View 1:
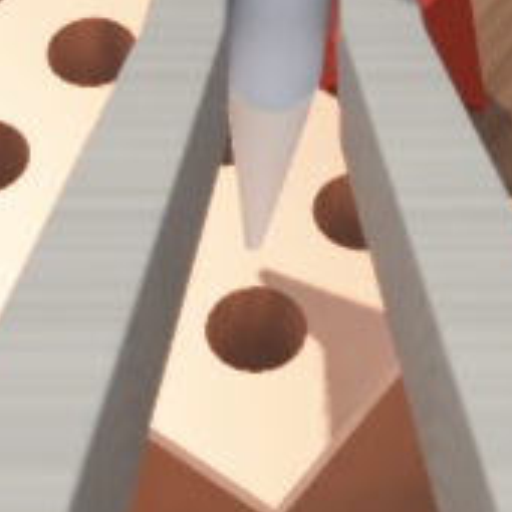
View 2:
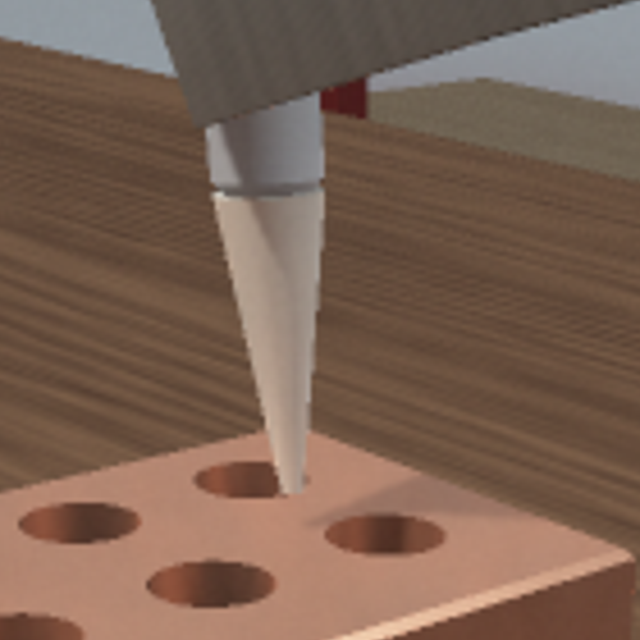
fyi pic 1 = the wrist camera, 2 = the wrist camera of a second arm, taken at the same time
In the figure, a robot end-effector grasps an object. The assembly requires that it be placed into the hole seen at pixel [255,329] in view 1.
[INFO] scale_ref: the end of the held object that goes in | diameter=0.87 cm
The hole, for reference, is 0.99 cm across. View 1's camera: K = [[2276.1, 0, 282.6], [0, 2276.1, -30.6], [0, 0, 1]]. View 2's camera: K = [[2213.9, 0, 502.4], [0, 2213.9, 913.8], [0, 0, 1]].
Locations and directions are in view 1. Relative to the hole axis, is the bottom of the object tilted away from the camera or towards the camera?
Towards
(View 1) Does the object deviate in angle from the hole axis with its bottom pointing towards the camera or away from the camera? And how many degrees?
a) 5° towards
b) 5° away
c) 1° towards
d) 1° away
a
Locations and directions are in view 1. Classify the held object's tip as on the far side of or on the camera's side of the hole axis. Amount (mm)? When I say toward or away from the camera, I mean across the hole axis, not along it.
Far side, 7.7 mm
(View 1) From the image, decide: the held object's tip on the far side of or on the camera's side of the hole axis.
Far side
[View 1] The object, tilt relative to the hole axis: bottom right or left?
Left
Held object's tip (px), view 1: (252, 245)
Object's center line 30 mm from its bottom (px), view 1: (278, 24)
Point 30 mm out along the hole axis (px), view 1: (252, 135)
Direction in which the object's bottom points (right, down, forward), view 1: [-0.08, 0.74, 0.67]
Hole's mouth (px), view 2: (385, 534)
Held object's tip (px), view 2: (292, 491)
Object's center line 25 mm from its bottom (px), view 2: (267, 168)
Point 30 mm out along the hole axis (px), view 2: (388, 152)
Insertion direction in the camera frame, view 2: [-0.03, 0.87, 0.49]
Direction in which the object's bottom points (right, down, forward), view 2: [0.04, 0.91, 0.40]
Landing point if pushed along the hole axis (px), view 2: (292, 527)
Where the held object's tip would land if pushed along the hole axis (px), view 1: (253, 263)
